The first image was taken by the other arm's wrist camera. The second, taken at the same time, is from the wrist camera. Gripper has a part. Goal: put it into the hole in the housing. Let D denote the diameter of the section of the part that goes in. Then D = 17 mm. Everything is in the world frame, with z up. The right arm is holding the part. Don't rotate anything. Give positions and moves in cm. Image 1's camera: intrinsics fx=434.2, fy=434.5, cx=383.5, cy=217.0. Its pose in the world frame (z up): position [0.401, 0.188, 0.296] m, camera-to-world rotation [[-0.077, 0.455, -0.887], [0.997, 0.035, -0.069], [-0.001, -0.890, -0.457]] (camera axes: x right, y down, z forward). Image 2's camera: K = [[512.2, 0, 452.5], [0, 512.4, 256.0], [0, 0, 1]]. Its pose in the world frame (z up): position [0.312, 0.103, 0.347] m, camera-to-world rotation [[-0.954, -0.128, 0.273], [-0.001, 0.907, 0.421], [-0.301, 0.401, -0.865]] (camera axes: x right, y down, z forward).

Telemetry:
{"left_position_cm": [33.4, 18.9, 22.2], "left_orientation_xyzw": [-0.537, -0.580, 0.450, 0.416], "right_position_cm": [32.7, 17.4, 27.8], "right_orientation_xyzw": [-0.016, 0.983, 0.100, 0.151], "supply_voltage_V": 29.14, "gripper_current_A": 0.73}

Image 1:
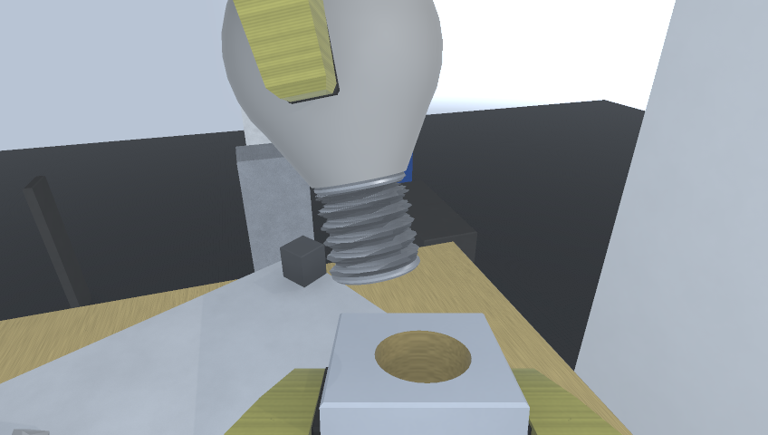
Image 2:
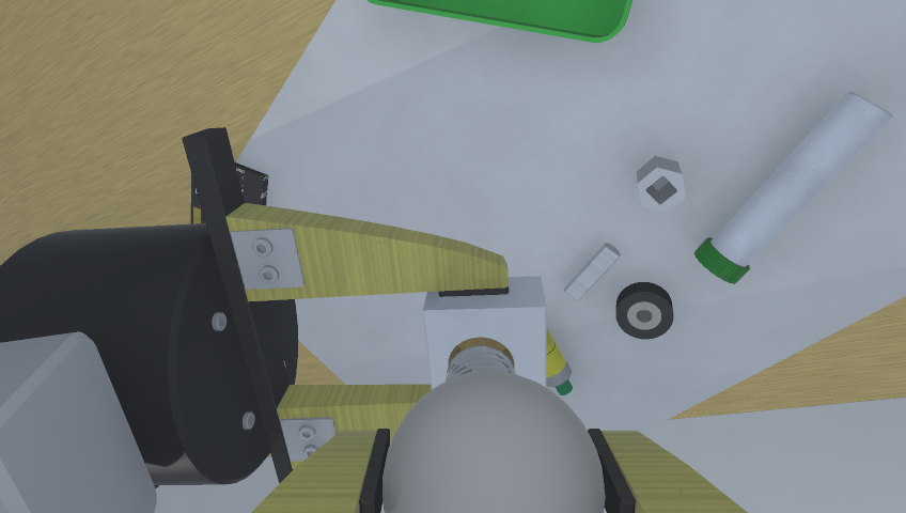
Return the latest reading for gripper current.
0.73 A
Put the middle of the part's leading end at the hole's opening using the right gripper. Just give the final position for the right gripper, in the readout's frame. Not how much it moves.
[33.1, 18.3, 26.2]
